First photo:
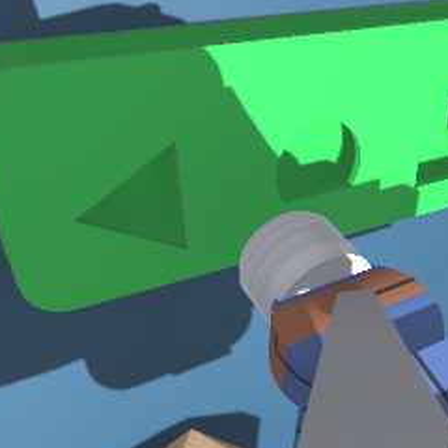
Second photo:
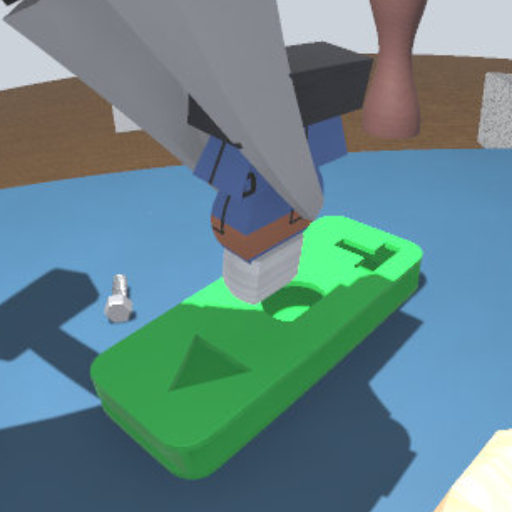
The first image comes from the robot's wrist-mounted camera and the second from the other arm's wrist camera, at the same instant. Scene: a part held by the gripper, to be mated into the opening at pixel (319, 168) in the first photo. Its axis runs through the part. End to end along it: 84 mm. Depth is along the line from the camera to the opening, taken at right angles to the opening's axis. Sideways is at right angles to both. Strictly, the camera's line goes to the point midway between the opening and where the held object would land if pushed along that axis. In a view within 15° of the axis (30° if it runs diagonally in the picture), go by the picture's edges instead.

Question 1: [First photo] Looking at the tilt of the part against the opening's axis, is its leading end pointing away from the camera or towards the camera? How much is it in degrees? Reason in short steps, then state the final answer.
If it were straight, the part would be seen about 42° from end-on
It's seen about 51° from end-on
Its tail end leans 51 - 42 = 9° away from the camera, so its leading end points towards the camera
Answer: 9 degrees towards
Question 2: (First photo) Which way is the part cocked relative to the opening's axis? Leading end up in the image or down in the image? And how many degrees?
4 degrees up
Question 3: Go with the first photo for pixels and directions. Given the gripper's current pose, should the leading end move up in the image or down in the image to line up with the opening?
up
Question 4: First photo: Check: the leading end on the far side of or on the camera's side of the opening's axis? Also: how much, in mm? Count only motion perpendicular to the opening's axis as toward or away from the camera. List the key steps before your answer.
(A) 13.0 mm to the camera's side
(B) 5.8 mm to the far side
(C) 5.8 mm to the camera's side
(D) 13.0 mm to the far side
The first photo: leading end at (283, 251), opening at (319, 168)
The second photo: leading end at (260, 282), opening at (294, 300)
Let g be the gap along the axis, d the offset away from the first photo's camera, and s the offset downward in the first photo
s ≈ 24.0 mm
In the first photo it looks 5.2 mm out along the axis: 0.63 g + 0.77 d - 0.07 s = 5.2
In the second photo it looks -12.5 mm across the axis (right is positive): 1.0 d + 0.02 s = -12.5
Solving: g = 26.8 mm, d = -13.0 mm
Answer: A
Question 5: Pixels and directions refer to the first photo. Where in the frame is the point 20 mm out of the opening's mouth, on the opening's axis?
(355, 196)
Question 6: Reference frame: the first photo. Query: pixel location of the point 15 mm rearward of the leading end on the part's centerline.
(313, 288)
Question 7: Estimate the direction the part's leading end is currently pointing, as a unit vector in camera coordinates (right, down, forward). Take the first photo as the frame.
[-0.55, -0.65, 0.53]
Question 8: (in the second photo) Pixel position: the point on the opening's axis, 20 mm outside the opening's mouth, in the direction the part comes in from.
(293, 261)
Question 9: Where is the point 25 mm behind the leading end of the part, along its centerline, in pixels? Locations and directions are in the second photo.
(267, 226)
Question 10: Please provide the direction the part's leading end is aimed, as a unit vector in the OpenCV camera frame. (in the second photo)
[-0.16, 0.76, 0.63]
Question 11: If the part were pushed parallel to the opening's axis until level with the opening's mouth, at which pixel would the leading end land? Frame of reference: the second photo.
(264, 337)
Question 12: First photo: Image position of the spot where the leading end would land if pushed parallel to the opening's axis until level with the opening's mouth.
(239, 206)
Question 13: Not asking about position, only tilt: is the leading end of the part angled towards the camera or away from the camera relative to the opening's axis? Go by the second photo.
away
